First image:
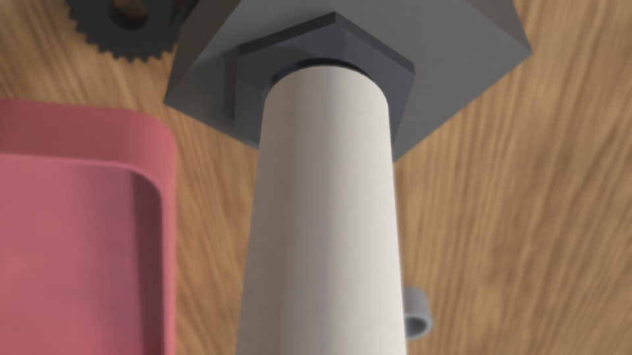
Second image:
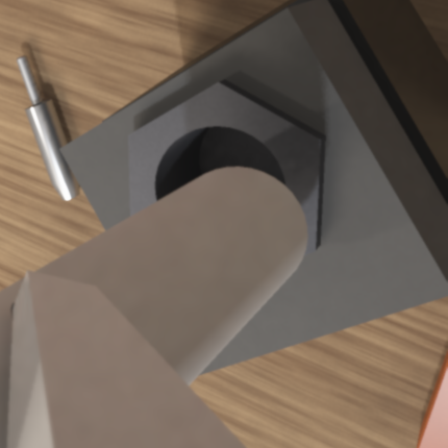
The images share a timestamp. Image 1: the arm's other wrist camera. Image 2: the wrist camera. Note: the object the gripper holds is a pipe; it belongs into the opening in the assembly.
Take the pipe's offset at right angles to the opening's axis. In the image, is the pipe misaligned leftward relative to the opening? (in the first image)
No
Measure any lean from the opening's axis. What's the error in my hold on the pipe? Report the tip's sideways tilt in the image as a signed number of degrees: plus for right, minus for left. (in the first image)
2°
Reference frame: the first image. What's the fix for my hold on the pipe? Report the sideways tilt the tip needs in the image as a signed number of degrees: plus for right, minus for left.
-2°
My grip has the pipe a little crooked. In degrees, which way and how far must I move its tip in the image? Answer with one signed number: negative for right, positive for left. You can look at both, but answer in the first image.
2°
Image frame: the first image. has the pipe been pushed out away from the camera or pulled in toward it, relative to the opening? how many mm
pulled in toward the camera, 9 mm
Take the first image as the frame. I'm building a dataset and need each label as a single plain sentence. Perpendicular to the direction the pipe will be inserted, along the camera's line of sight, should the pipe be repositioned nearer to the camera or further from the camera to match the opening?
It should be repositioned further from the camera.
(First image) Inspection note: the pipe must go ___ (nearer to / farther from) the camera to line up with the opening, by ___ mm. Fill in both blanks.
Farther from, 9 mm
